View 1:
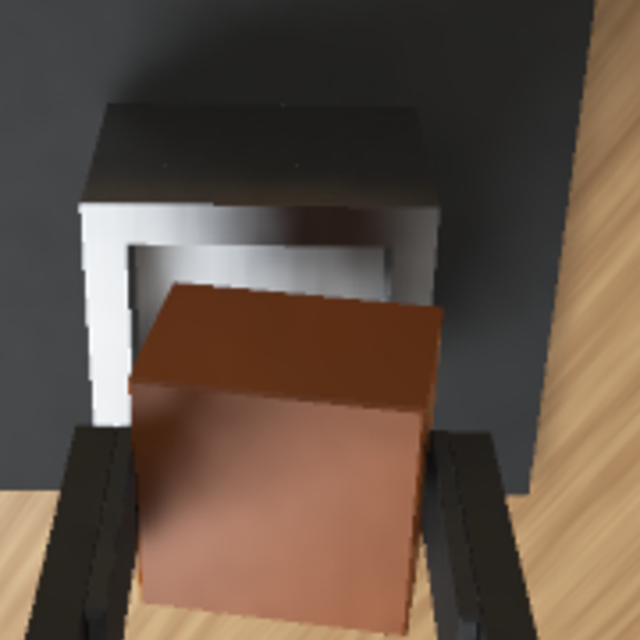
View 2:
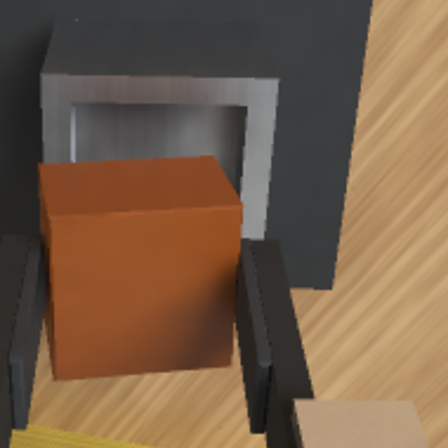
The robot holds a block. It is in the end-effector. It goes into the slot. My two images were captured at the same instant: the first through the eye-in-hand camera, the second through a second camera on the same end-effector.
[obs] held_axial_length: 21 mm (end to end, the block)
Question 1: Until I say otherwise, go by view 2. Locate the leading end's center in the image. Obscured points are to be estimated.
[126, 237]
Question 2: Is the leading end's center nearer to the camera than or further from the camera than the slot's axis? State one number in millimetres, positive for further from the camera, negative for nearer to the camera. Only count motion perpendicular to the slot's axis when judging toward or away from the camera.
3
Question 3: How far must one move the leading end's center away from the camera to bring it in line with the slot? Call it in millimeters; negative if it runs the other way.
-3
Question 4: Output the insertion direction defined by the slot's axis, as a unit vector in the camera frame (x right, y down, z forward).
[0.02, -0.51, 0.86]
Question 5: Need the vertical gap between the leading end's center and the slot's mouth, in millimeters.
16
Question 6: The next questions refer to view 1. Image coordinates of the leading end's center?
[304, 405]
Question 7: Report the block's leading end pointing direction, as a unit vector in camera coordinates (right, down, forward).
[0.17, -0.57, 0.80]
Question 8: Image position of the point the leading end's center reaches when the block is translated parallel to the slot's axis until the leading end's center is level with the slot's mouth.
[302, 341]
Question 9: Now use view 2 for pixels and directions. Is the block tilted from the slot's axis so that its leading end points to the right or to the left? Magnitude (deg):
10° left
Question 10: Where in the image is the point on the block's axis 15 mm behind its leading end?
[139, 279]
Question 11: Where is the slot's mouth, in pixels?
[156, 184]
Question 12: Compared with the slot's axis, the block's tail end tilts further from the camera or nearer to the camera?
Nearer
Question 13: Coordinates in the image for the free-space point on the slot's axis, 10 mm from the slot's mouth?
[156, 208]
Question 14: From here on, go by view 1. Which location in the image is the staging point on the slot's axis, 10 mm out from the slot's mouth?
[257, 403]
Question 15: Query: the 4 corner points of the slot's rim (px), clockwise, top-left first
[125, 244], [393, 247], [378, 469], [136, 466]
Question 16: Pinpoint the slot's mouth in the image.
[258, 362]
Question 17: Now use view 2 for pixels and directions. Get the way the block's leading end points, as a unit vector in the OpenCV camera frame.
[-0.16, -0.47, 0.87]
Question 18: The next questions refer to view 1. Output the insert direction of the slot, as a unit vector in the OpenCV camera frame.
[0.00, -0.55, 0.83]
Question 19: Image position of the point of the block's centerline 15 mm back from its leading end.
[282, 481]
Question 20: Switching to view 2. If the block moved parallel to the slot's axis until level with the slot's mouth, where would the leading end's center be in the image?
[127, 198]
